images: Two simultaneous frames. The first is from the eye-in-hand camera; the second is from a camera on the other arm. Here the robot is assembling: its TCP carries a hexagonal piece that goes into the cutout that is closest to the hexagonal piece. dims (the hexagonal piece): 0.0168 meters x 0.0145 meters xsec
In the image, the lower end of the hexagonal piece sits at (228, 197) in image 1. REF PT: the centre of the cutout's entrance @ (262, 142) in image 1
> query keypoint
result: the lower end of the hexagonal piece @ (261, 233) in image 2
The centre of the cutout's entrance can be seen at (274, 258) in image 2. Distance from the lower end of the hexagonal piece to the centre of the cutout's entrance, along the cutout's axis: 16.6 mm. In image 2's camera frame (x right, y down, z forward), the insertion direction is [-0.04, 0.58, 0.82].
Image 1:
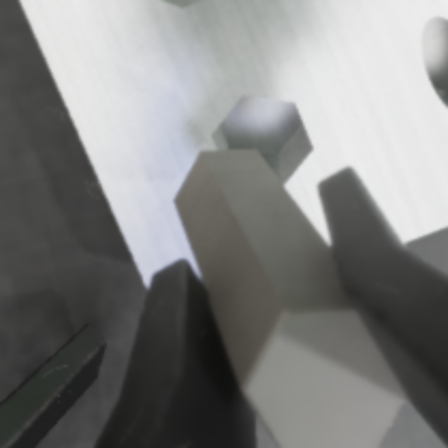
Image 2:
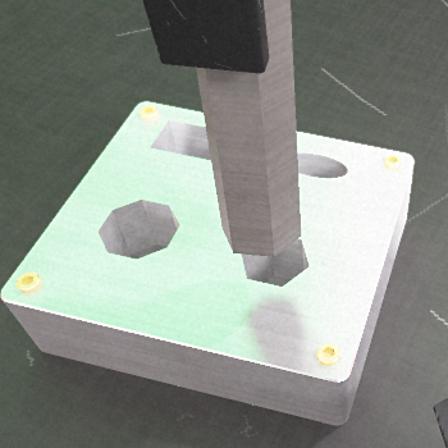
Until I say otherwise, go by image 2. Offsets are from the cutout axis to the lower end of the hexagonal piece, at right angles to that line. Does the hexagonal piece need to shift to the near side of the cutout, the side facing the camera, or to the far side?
far
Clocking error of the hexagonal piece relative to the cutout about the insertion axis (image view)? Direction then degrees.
CCW 8.0 deg
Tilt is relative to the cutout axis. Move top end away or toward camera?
toward
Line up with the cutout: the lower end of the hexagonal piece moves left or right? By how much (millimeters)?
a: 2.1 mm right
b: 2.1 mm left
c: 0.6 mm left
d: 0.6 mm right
a
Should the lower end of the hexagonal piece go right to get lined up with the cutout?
Yes
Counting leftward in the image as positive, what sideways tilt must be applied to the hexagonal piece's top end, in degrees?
1.8°
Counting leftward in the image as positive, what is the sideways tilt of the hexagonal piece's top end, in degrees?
-1.8°
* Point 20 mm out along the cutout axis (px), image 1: (268, 184)
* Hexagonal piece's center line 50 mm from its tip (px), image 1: (293, 315)
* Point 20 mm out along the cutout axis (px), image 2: (267, 199)
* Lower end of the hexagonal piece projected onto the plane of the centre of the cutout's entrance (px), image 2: (268, 281)
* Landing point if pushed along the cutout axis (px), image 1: (227, 161)
